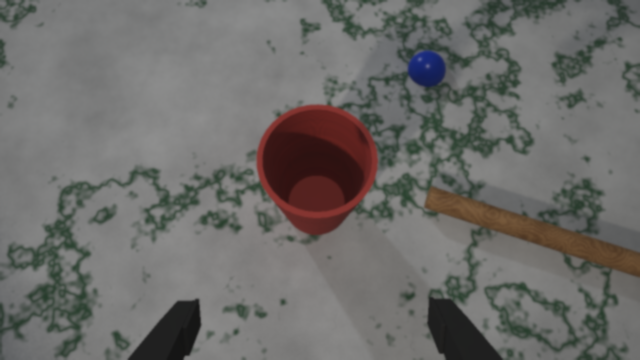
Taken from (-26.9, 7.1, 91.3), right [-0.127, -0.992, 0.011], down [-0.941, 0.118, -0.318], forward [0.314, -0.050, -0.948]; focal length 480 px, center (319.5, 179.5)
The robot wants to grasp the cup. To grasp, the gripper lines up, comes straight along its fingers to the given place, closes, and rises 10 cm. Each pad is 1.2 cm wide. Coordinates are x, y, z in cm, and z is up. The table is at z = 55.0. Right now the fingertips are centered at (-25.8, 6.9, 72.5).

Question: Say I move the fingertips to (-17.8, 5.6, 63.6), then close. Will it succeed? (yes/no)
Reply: yes
